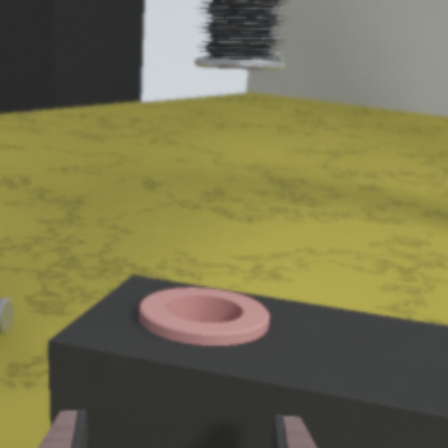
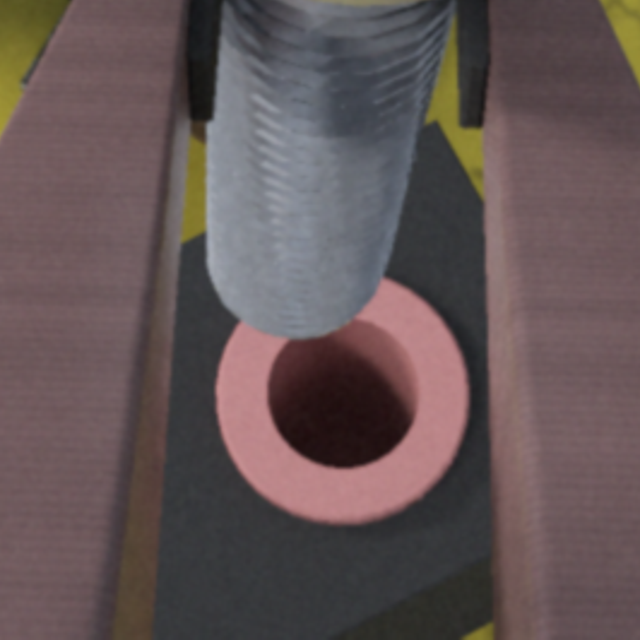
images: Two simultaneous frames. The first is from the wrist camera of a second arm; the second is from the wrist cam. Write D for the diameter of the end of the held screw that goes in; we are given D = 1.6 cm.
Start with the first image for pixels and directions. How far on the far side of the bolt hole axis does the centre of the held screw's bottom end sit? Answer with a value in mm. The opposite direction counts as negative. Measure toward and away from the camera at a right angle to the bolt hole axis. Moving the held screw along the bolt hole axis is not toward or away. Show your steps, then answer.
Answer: The first image: tip at (238, 68), bolt hole at (204, 308)
The second image: tip at (295, 254), bolt hole at (343, 392)
Let g be the gap along the axis, d the offset away from the first image's camera, and s the offset to the right in the first image
s ≈ 2.3 mm
In the first image it looks 40.5 mm out along the axis: 0.94 g + 0.34 d = 40.5
In the second image it looks 11.6 mm out along the axis: 0.22 g - 0.7 d - 0.68 s = 11.6
Solving: g = 44.8 mm, d = -4.7 mm
Final answer: -4.7

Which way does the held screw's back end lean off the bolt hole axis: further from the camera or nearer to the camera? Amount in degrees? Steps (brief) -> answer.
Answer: If it were straight, the held screw would be seen about 87° from end-on
It's seen about 89° from end-on
Its back end leans 89 - 87 = 2° further from the camera, so its tip points nearer to the camera
Final answer: 2 degrees further

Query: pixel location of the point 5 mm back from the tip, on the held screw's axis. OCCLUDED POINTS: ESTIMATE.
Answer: (240, 34)

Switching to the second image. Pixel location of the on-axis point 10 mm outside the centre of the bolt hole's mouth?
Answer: (344, 369)

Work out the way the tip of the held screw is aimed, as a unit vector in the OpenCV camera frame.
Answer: [-0.05, 0.40, 0.91]

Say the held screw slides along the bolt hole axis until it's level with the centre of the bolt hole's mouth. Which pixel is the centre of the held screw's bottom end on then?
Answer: (299, 374)

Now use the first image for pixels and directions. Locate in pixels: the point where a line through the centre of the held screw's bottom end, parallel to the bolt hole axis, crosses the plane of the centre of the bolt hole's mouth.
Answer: (215, 317)

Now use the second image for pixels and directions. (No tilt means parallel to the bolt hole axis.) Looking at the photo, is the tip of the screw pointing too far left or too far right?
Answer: It's pointing too far left.

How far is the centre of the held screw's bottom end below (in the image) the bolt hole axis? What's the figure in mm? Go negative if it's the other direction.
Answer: -1.9

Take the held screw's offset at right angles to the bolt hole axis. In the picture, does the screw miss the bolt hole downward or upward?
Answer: It misses upward in the picture.
